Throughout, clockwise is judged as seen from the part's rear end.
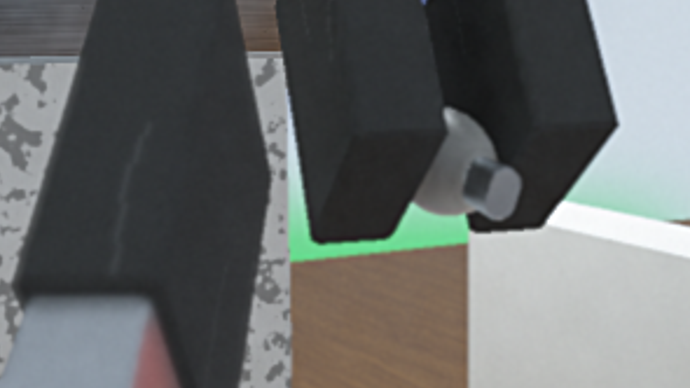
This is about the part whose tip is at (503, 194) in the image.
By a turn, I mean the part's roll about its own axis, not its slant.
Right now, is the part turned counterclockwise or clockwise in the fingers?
counterclockwise

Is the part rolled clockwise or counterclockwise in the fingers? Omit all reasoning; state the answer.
counterclockwise
